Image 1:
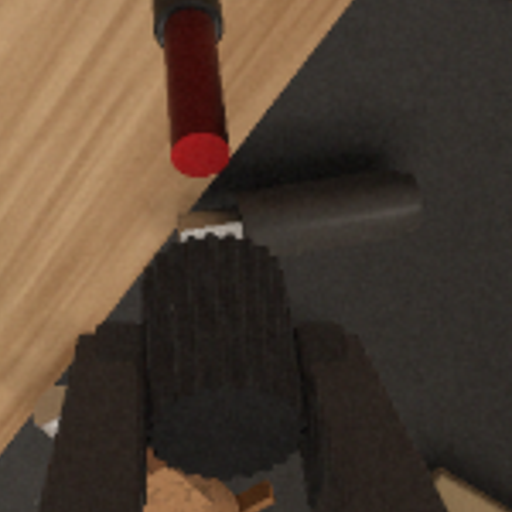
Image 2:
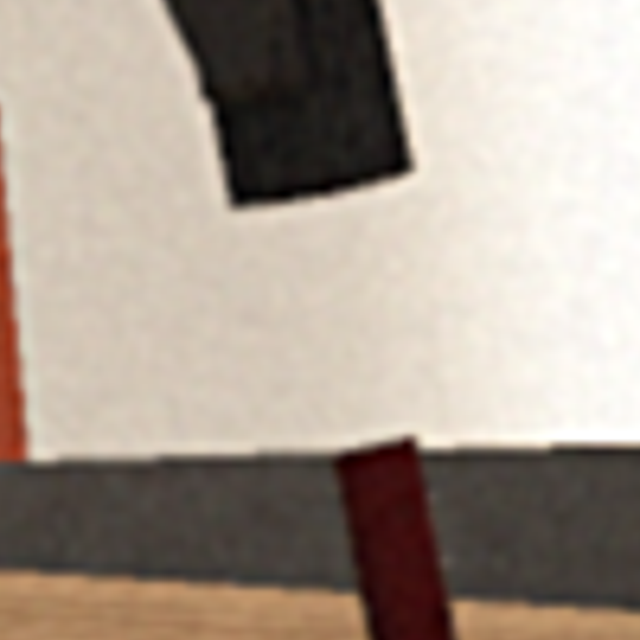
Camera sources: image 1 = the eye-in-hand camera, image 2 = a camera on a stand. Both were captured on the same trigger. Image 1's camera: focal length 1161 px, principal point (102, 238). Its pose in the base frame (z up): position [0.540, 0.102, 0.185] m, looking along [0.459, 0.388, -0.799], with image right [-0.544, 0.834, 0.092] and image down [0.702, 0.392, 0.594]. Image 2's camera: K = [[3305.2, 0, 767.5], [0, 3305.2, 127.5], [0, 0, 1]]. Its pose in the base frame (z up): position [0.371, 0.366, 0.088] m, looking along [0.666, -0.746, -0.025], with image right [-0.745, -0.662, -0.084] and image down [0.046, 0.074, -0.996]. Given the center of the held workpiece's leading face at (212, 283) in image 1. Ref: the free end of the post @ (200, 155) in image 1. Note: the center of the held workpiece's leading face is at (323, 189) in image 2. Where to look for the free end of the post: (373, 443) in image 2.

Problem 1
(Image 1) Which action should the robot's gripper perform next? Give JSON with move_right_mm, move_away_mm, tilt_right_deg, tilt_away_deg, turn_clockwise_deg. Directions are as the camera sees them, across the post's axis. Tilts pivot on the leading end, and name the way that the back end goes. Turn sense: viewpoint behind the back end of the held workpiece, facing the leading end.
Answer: {"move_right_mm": 0.0, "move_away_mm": 0.0, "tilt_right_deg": 0, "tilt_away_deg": 0, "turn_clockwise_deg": 0}
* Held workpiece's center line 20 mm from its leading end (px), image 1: (224, 419)
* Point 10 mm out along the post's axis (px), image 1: (205, 206)
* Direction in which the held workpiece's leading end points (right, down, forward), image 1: [0.00, -0.70, 0.71]
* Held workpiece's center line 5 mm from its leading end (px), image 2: (312, 135)
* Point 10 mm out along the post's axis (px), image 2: (352, 335)
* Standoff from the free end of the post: 0.0235 m
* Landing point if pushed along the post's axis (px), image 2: (373, 443)
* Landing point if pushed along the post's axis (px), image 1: (200, 155)
